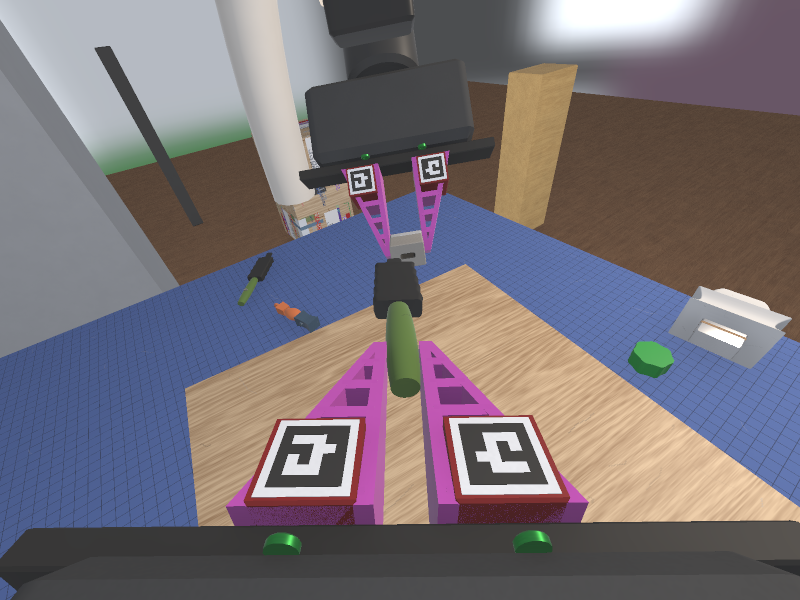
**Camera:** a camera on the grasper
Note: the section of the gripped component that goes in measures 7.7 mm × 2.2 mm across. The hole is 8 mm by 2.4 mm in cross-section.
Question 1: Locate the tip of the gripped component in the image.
(394, 259)
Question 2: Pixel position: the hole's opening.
(408, 255)
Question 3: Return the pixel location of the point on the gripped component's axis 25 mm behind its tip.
(395, 276)
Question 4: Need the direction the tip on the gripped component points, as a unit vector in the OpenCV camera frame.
[-0.04, -0.45, 0.89]
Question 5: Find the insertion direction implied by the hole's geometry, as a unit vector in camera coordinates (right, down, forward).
[0.00, -0.48, 0.88]
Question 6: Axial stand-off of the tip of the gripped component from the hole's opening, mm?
12.1 mm
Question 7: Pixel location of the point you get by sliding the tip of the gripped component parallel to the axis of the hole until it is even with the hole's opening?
(394, 252)
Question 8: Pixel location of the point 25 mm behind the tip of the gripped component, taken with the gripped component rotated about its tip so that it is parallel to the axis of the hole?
(393, 278)
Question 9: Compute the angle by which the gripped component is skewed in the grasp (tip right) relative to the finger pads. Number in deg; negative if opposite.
-2
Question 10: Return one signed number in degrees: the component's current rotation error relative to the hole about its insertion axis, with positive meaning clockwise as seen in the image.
8
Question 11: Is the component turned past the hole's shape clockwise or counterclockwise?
clockwise
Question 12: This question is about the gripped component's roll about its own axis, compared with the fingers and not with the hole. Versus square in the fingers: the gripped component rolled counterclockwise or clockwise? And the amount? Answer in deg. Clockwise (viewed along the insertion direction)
0 deg
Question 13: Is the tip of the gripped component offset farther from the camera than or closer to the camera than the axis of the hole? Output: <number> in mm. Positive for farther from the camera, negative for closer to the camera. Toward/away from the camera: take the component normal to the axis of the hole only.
-2.3
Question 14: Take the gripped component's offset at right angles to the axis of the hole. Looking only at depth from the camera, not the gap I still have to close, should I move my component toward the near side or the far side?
Toward the far side.
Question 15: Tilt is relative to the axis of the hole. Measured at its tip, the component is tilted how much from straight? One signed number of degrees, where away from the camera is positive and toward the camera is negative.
+2°
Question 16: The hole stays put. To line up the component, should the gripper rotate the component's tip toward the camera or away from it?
Rotate the tip 2° toward the camera.
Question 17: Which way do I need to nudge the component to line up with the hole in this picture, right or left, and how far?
Right, 7.9 mm
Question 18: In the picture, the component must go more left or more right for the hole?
More right
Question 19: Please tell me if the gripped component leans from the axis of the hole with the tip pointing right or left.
left
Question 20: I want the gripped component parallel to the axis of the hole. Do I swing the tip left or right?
right
